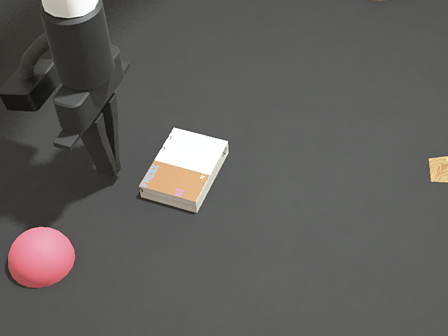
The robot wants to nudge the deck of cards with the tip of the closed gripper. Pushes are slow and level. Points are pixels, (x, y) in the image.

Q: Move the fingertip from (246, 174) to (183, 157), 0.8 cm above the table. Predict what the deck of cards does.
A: It slides, and turns counterclockwise by about 30° (seen from above).
